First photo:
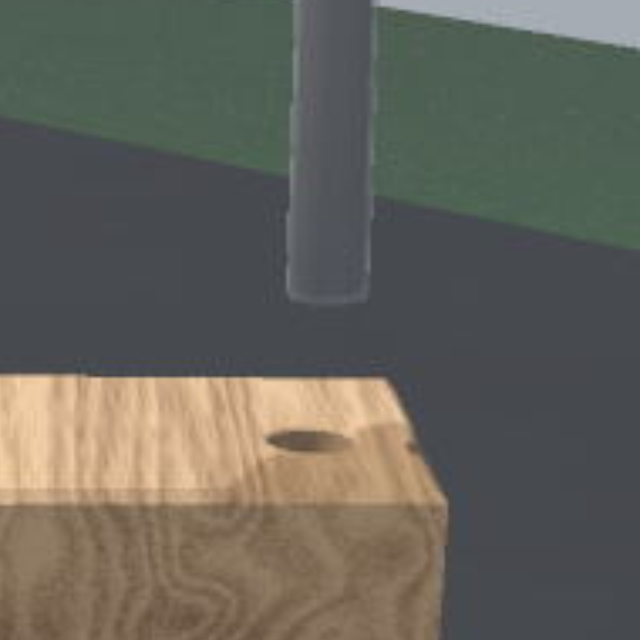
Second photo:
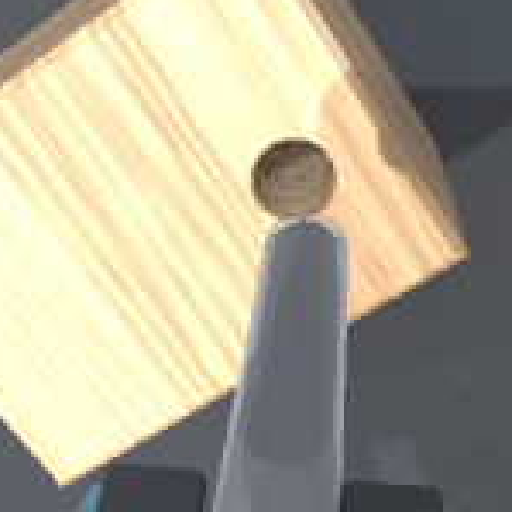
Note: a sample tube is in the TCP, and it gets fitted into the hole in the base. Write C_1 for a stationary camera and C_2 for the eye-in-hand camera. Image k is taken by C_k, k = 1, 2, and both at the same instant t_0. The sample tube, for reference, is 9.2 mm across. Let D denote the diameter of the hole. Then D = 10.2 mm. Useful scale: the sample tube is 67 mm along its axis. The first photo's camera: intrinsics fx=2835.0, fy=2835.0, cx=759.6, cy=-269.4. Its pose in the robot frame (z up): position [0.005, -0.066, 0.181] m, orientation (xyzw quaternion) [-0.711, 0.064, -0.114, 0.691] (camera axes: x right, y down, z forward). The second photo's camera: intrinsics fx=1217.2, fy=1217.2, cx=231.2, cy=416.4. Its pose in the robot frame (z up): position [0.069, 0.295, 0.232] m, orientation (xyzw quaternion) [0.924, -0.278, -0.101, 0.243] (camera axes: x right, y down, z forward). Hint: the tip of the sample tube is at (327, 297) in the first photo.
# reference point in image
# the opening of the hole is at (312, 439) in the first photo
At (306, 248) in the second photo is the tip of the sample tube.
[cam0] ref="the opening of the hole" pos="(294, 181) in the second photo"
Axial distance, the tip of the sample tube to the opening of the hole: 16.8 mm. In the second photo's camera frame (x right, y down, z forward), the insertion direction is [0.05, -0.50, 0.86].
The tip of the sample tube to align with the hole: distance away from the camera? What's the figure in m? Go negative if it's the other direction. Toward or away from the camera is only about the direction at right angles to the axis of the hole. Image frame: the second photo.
-0.0017

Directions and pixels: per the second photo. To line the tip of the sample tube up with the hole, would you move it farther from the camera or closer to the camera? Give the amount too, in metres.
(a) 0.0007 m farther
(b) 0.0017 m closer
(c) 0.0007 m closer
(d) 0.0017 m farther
b

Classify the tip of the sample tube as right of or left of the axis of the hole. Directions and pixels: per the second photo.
right

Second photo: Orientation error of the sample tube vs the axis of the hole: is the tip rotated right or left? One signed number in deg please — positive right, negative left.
+3

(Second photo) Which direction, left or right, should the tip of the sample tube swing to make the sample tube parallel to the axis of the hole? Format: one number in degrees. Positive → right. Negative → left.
-3
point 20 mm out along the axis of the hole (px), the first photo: (324, 264)
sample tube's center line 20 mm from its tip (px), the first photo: (333, 119)
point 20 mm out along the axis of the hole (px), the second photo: (293, 245)
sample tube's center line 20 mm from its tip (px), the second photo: (297, 329)
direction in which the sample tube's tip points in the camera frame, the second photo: [0.10, -0.50, 0.86]
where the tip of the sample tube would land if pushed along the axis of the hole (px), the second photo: (306, 195)
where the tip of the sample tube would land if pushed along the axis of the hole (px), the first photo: (316, 445)

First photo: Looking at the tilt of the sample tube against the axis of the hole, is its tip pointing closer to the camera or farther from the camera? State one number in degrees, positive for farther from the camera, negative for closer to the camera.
-1
